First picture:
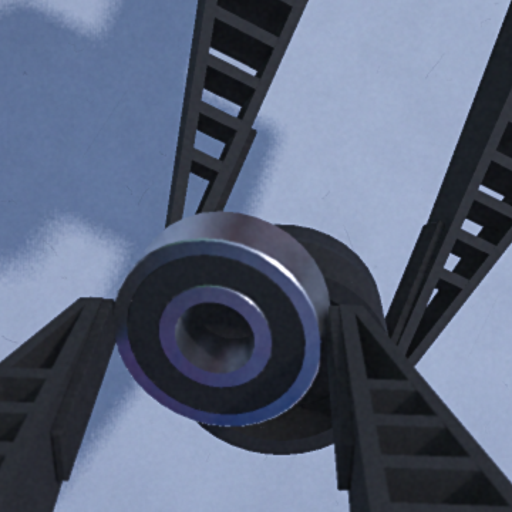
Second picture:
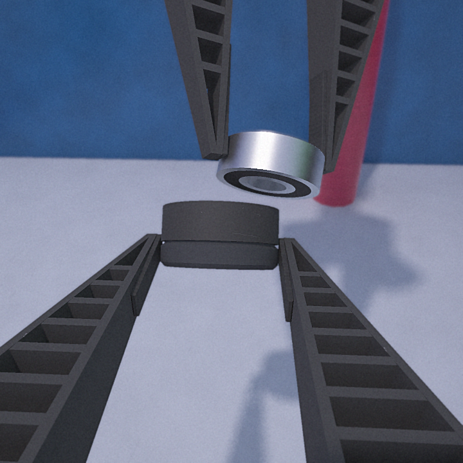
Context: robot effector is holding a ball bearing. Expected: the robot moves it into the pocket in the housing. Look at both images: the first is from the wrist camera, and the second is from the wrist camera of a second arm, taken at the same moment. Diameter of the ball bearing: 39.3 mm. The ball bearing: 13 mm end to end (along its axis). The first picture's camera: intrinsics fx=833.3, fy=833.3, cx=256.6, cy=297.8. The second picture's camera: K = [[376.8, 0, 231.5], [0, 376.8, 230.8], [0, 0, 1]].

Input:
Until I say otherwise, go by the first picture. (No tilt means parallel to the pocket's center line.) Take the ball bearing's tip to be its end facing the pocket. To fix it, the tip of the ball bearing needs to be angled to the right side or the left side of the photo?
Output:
It needs to be angled to the left side.
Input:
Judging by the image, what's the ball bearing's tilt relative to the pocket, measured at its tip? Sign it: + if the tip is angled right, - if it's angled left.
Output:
9°
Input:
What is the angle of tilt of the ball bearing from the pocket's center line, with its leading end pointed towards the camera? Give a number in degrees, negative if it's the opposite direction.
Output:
-1
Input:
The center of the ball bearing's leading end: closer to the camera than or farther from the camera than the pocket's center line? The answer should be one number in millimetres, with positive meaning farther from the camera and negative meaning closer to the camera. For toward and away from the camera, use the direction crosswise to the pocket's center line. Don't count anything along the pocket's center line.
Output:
-19.2
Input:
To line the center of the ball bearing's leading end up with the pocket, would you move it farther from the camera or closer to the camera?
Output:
Farther
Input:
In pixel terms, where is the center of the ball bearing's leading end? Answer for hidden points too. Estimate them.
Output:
(230, 305)
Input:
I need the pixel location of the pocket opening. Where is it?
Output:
(280, 367)
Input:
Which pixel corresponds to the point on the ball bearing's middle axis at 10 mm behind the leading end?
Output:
(218, 330)
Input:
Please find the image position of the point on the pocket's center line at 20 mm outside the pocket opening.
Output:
(279, 425)
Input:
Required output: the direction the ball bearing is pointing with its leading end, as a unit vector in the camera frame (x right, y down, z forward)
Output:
[0.19, -0.45, 0.87]
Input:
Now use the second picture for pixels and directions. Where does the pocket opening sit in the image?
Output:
(221, 209)
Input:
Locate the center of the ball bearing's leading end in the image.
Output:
(266, 185)
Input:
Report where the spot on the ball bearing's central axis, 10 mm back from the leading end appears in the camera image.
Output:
(271, 160)
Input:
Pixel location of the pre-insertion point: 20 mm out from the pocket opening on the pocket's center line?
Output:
(223, 161)
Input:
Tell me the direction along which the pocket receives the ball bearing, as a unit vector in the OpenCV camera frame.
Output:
[-0.03, 1.00, -0.07]
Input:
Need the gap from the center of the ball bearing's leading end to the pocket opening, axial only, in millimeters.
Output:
8.0 mm
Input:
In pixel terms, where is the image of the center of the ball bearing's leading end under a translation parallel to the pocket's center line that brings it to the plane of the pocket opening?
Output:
(266, 206)
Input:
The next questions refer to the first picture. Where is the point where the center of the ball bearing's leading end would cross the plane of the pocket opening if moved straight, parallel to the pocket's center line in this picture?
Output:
(232, 286)
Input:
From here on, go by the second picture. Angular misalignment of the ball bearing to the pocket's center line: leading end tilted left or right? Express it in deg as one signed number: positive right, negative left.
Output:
-9
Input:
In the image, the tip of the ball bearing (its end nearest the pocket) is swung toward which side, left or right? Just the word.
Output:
left
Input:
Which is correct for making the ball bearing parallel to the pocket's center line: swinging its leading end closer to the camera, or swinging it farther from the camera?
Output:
Farther
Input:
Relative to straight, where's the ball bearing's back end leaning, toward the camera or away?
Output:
It's leaning away from the camera.
